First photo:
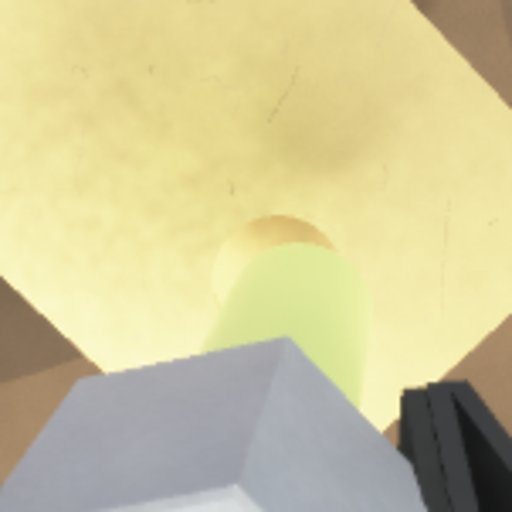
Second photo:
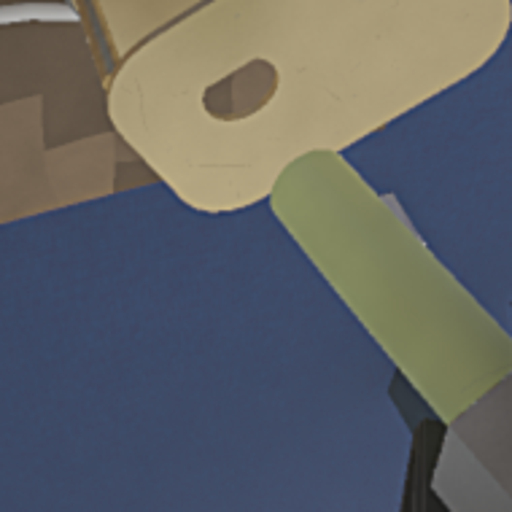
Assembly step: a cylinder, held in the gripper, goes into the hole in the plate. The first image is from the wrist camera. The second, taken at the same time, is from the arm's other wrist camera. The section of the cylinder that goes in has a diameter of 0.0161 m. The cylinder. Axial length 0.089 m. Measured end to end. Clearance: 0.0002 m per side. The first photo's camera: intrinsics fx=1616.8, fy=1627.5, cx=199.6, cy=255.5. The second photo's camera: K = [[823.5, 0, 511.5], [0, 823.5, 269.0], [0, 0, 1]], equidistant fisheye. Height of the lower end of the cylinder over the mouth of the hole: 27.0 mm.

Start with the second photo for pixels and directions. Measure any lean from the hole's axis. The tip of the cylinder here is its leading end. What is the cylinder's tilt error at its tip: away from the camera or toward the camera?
The tip is off by 6.7° away from the camera.
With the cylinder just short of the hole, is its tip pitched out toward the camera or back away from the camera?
Back away from the camera
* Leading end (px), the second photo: (308, 185)
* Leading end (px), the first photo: (299, 315)
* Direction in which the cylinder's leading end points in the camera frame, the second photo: [-0.63, -0.63, 0.46]
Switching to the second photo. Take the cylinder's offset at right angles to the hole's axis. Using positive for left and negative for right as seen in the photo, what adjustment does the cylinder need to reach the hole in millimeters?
+2.7 mm
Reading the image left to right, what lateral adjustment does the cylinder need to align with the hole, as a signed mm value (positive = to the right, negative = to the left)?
-2.7 mm
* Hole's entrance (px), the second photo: (241, 90)
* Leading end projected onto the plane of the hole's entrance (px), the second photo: (256, 91)
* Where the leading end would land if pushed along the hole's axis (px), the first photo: (279, 250)
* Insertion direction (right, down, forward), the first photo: [-0.03, -0.26, 0.96]
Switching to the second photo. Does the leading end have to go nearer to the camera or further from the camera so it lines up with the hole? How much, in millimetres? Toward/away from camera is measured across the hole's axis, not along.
Nearer, 2.7 mm
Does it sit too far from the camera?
Yes.
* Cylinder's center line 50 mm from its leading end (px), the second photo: (472, 373)
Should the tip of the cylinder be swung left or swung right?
It should be swung right.
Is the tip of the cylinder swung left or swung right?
It's swung left.
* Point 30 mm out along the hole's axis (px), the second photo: (298, 197)
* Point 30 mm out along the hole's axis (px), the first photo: (299, 357)
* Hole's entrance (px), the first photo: (277, 279)
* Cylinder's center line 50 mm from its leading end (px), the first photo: (244, 484)
